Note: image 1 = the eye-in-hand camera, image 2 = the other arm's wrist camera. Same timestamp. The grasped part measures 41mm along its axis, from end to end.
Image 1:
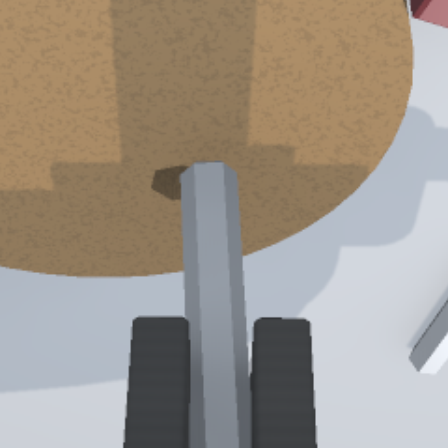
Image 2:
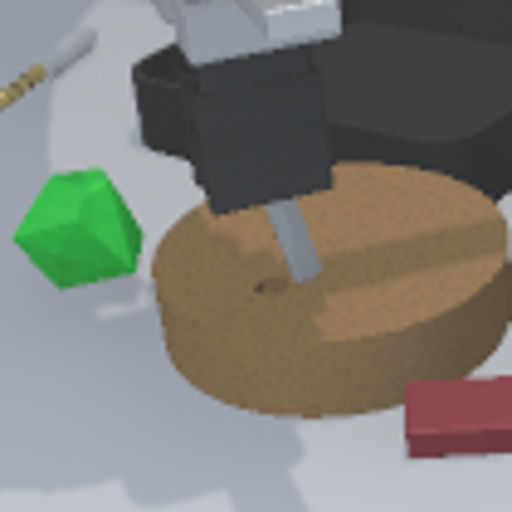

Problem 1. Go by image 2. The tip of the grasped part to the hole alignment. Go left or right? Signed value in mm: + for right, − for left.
-8.4
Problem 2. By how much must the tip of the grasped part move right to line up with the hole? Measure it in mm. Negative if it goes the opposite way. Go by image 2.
-8.4
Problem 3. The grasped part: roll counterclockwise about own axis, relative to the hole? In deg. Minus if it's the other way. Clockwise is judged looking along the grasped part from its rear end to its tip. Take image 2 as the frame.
-18
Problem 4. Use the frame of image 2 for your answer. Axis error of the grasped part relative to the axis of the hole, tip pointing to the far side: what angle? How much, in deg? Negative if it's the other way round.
6
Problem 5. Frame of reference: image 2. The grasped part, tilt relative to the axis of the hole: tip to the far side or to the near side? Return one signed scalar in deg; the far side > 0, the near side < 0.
6
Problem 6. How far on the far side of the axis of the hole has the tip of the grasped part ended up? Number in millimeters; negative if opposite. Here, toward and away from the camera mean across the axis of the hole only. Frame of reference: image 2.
-2.7
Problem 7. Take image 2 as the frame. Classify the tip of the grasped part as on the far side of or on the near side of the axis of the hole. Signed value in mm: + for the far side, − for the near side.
-2.7
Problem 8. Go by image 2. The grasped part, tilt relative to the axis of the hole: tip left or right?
Right
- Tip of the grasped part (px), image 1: (208, 170)
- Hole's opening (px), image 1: (178, 183)
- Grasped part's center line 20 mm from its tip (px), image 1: (215, 311)
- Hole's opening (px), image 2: (271, 286)
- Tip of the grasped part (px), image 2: (307, 273)
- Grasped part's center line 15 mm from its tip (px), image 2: (287, 222)
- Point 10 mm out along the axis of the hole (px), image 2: (266, 249)
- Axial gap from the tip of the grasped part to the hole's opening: 3.8 mm
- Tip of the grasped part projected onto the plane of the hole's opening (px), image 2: (308, 287)
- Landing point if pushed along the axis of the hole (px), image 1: (208, 149)
